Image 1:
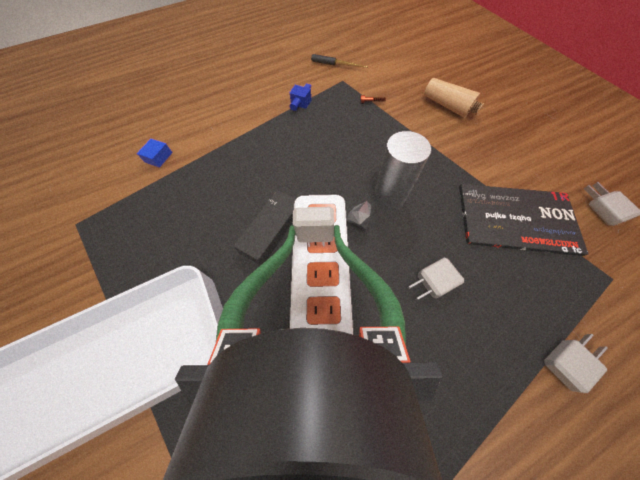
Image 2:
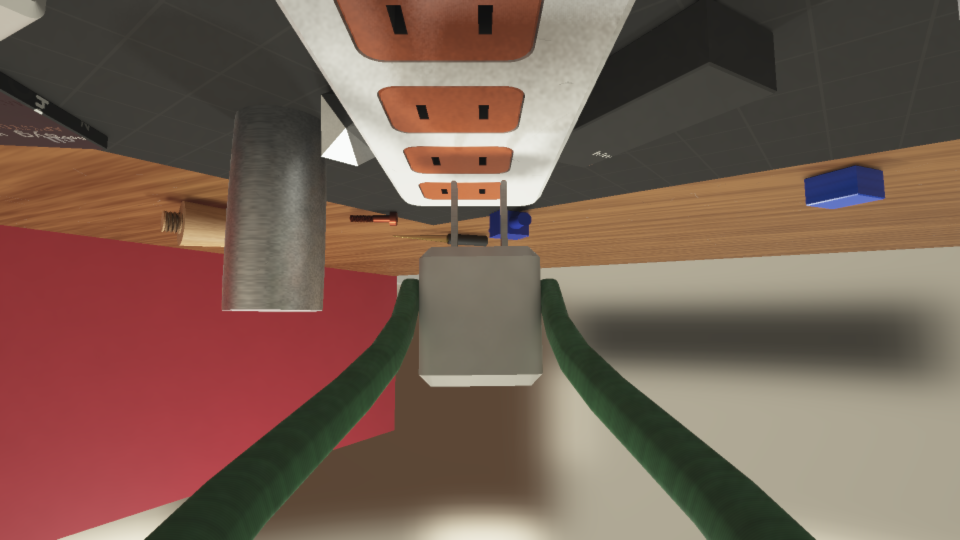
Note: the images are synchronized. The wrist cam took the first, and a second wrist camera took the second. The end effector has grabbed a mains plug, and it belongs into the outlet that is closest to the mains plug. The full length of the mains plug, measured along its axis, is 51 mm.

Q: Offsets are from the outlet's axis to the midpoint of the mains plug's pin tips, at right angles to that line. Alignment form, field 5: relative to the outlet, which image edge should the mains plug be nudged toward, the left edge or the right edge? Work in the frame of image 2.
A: Left edge
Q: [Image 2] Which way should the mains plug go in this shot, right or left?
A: It should go left.
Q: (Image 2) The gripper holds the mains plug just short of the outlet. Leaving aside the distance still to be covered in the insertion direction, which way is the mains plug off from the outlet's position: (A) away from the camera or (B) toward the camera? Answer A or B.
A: B
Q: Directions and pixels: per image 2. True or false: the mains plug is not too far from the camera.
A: True
